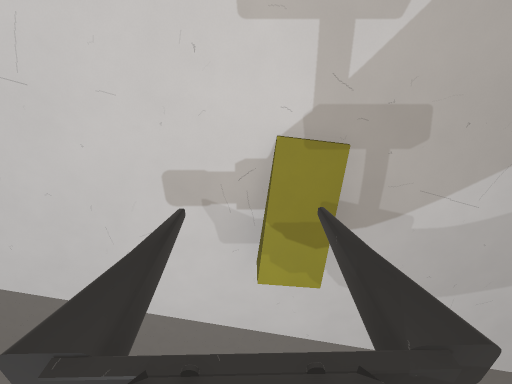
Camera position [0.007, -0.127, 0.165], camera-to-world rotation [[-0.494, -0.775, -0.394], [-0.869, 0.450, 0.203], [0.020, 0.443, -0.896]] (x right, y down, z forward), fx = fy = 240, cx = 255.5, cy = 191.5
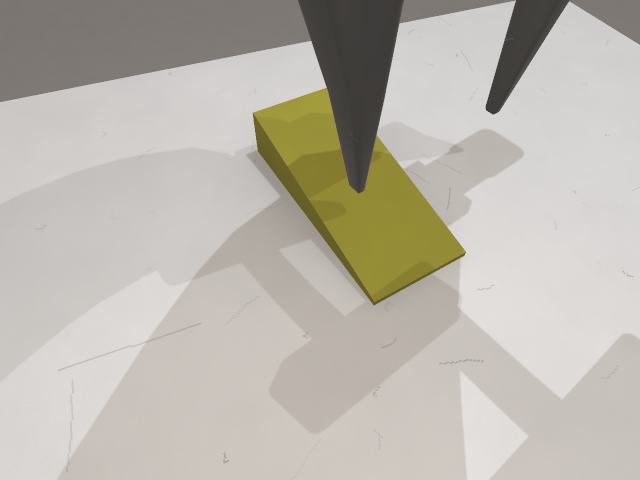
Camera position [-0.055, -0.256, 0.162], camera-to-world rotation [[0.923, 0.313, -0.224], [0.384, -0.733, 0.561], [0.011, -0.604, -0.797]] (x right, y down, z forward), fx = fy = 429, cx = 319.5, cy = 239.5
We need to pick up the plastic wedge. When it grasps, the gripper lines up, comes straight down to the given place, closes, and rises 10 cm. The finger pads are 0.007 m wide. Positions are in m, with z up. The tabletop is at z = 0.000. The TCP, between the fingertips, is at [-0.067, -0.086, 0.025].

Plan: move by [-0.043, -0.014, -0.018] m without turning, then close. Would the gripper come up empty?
No.

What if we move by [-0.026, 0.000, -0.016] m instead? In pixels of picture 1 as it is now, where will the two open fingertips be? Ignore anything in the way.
[210, 225] and [325, 224]

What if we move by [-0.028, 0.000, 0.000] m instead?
[208, 240] and [332, 239]

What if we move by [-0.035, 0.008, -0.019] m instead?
[208, 236] and [319, 235]
